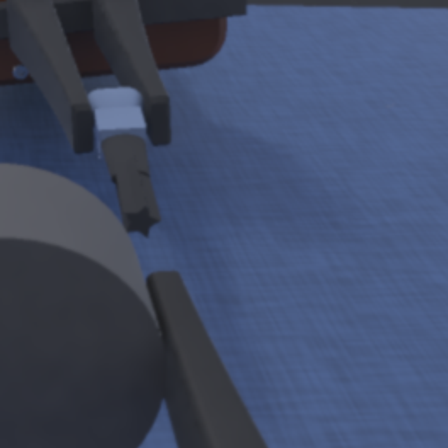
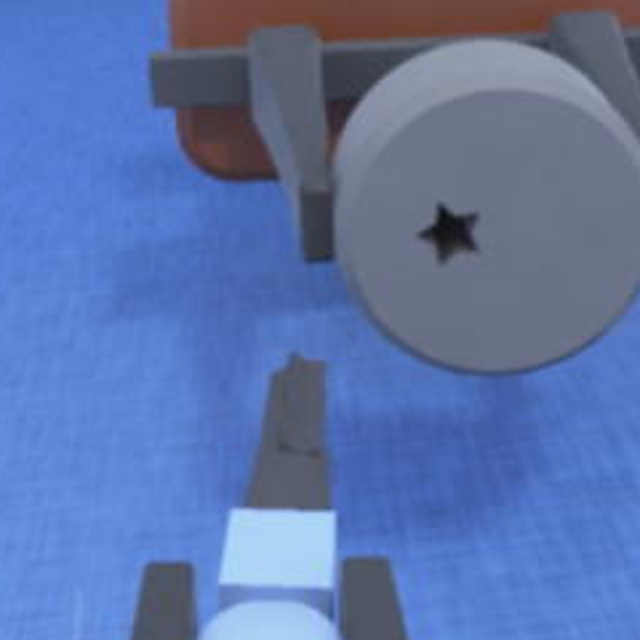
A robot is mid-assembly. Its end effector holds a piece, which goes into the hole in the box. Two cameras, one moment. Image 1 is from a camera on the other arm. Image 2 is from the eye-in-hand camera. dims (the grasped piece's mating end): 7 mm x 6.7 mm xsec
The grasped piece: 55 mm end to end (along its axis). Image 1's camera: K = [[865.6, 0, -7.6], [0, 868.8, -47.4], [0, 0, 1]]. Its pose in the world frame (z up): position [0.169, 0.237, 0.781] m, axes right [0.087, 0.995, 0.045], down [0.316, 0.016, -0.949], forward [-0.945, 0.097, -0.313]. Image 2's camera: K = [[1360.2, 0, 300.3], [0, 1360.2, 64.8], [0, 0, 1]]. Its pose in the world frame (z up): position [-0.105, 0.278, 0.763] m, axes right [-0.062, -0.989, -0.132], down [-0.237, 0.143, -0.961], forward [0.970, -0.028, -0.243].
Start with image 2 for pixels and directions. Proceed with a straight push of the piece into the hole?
Not yet. Swing the piece's rear end 5° right and 3° to the near side, pivoting on its leading end. Roll it 2° counterclockwise, as seen from its rear end. Move the piece 21 mm right and 5 mm to the near side. Then guide it straight in.
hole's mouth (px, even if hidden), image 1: (35, 283)
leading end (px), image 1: (140, 222)
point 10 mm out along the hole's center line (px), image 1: (30, 241)
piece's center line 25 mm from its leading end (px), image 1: (125, 155)
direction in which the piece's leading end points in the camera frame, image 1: [-0.04, 0.25, -0.97]
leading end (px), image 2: (301, 374)
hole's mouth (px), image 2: (450, 234)
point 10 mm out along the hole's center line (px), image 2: (460, 264)
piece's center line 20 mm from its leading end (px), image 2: (290, 476)
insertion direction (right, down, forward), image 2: [-0.01, -0.25, 0.97]
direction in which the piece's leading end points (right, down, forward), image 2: [0.06, -0.32, 0.95]
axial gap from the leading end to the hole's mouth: 23 mm
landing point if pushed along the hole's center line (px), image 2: (299, 292)
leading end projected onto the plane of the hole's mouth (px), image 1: (171, 315)
